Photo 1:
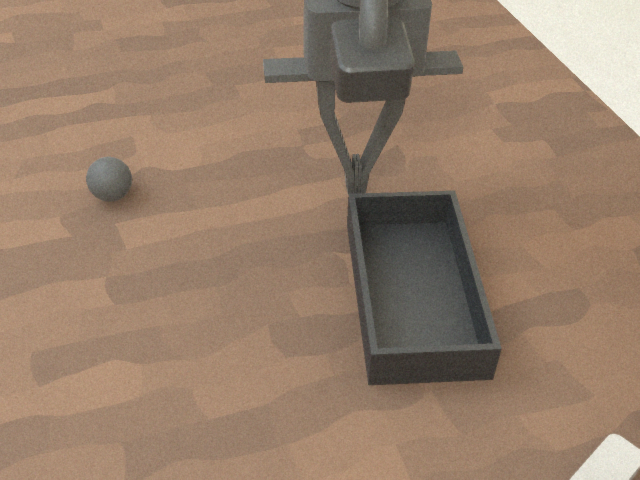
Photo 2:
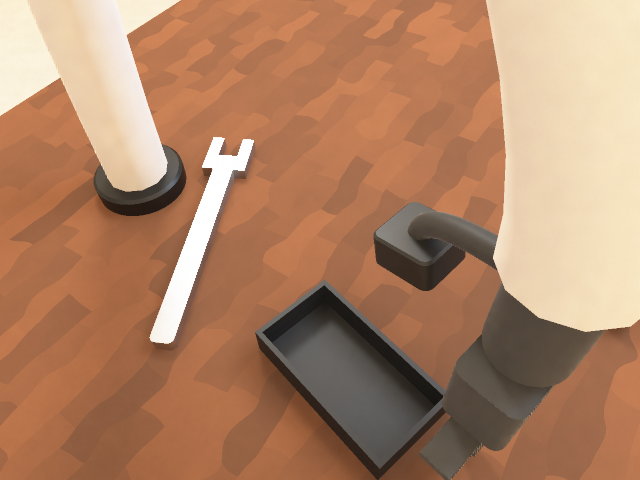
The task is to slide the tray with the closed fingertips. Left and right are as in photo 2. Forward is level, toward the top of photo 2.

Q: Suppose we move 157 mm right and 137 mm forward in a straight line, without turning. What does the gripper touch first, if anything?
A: The ball
